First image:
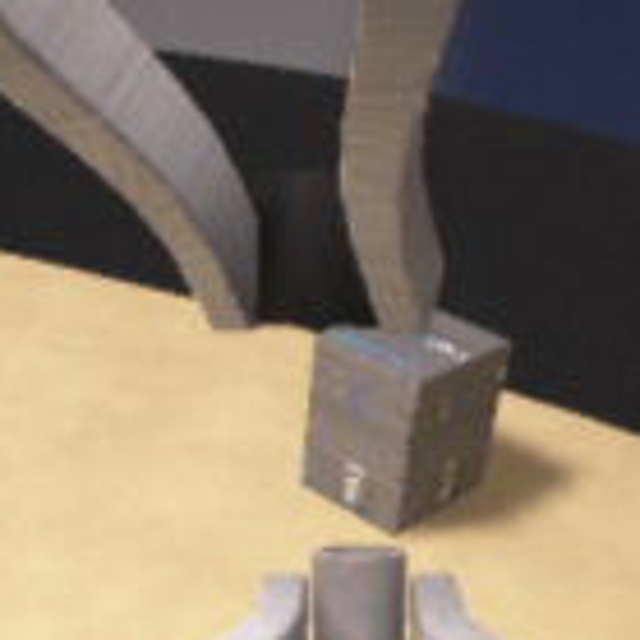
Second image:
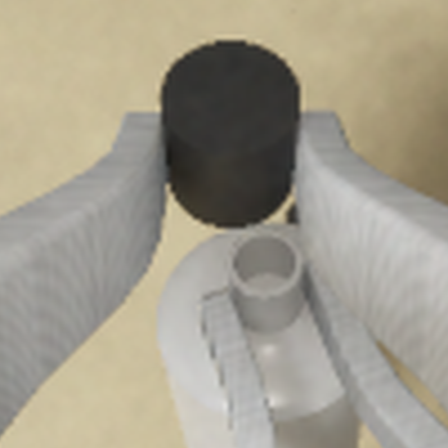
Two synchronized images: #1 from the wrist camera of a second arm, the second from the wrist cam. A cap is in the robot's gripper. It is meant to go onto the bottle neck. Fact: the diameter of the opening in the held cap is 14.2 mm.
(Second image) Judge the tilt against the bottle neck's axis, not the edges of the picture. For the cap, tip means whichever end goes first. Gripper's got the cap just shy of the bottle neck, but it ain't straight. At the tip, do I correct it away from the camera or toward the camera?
Toward
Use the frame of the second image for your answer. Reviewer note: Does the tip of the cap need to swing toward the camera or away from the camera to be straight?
The tip needs to swing 4° toward the camera.
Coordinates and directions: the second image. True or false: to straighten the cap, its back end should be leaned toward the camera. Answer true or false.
false
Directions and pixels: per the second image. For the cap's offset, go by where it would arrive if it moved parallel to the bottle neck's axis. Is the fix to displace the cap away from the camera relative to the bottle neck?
Yes
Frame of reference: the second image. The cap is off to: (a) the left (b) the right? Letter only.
a
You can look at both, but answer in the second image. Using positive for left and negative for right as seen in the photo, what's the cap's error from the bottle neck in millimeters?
+4.3 mm
